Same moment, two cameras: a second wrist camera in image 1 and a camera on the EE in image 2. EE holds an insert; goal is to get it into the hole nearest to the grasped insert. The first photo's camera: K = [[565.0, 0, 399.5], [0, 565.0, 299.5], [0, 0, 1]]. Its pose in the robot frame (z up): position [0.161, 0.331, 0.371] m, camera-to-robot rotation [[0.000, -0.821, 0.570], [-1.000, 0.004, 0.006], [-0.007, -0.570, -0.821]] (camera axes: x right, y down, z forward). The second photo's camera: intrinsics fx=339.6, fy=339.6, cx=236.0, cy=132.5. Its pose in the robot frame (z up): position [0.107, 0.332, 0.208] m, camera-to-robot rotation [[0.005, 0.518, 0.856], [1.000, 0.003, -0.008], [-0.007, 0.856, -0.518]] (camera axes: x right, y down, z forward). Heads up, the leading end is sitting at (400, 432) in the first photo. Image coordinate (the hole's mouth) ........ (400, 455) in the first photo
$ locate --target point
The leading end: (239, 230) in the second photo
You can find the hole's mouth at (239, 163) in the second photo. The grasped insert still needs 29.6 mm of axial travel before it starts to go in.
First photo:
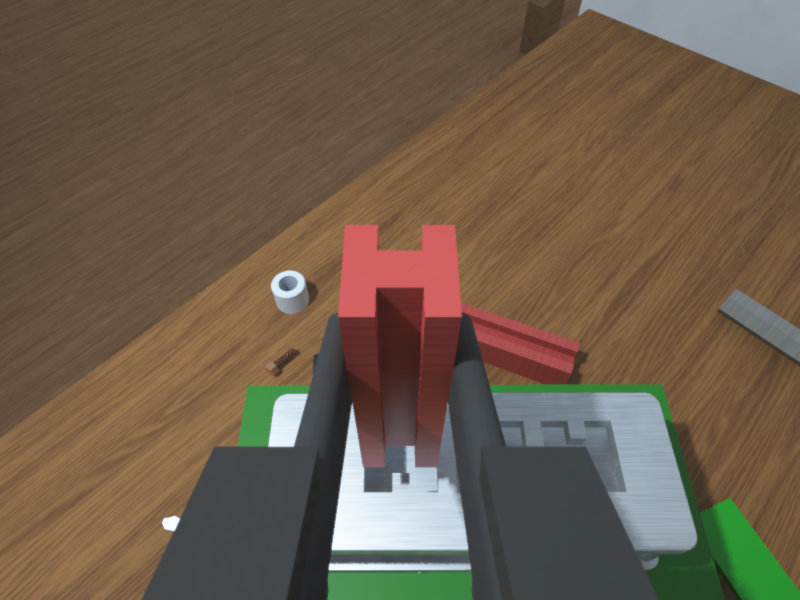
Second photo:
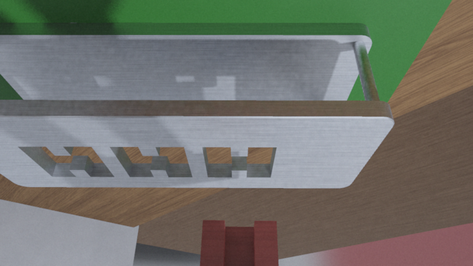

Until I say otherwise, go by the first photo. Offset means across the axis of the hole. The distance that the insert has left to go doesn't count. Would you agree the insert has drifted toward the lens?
Yes

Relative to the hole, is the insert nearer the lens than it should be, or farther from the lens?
Nearer

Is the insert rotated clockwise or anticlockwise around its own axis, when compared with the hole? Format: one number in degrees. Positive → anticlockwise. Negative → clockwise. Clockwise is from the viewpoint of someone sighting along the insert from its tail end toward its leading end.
0

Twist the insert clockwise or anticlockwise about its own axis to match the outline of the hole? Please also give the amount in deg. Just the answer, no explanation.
0 deg

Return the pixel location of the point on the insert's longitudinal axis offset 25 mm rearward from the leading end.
(400, 403)

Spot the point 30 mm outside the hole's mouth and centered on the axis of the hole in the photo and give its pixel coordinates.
(400, 427)

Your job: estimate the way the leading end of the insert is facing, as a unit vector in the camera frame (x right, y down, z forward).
[0.00, 0.57, 0.82]

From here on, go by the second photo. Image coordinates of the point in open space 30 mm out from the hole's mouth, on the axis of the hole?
(239, 232)

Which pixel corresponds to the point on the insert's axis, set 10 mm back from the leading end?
(239, 257)

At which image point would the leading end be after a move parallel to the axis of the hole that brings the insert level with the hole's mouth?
(239, 162)

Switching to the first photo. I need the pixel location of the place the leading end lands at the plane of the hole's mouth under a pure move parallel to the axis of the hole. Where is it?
(400, 459)
